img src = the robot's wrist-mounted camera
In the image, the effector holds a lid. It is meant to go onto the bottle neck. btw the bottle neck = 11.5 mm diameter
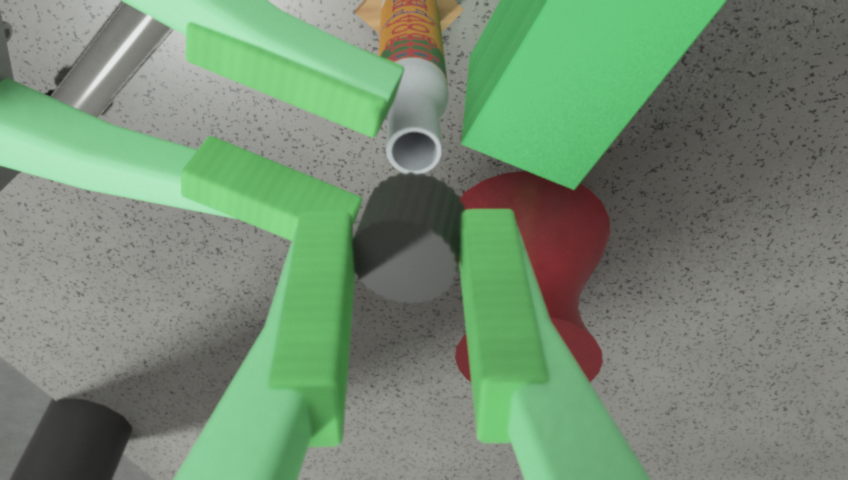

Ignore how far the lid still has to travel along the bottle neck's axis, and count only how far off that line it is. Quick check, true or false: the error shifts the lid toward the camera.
True

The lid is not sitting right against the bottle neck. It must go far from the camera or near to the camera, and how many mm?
Far from the camera, by 2.2 mm.

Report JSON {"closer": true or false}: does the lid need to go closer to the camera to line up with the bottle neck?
{"closer": false}

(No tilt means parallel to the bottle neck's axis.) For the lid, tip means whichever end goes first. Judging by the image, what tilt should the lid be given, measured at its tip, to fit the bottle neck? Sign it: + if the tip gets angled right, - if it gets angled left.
-11°

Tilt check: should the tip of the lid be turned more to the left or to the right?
left

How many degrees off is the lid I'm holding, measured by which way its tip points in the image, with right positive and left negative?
11°
